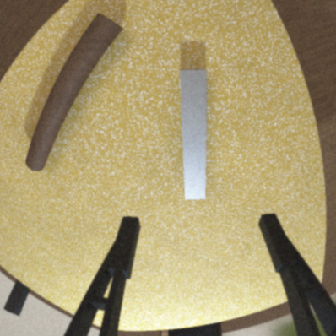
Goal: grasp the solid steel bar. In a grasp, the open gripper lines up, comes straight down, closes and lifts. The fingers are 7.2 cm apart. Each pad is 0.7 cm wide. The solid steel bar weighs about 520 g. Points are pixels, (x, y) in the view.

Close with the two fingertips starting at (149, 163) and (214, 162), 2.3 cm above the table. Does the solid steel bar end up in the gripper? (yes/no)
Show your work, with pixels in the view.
Way in: clear.
Between the pads: nothing. They close 0.5 cm short of it.
Answer: no
